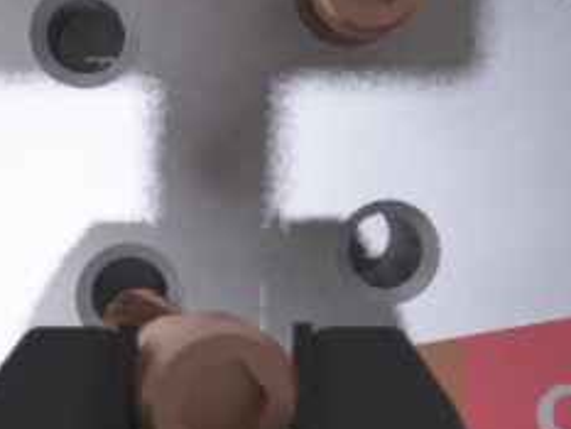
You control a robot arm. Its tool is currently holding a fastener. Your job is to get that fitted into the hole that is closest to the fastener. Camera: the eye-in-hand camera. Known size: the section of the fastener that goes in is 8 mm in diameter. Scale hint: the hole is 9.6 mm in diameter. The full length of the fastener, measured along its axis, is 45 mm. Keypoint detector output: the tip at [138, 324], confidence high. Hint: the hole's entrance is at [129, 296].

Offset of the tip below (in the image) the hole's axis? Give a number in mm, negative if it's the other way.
0.0
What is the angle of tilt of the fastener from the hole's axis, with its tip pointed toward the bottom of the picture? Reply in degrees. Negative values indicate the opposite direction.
1
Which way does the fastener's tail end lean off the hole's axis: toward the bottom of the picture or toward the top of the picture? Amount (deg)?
1° up
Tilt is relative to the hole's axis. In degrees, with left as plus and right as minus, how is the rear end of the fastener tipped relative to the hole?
-8°
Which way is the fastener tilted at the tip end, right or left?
Left
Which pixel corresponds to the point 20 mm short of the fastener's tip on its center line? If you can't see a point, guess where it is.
[169, 353]
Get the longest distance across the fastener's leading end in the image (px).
73
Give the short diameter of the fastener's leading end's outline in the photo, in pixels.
70
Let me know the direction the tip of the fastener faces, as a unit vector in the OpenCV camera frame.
[-0.23, -0.04, 0.97]
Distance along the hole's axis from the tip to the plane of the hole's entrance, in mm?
Unclear from nearly end-on: probably 17 to 35 mm. A look from the side would help.
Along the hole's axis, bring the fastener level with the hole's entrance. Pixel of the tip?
[139, 297]
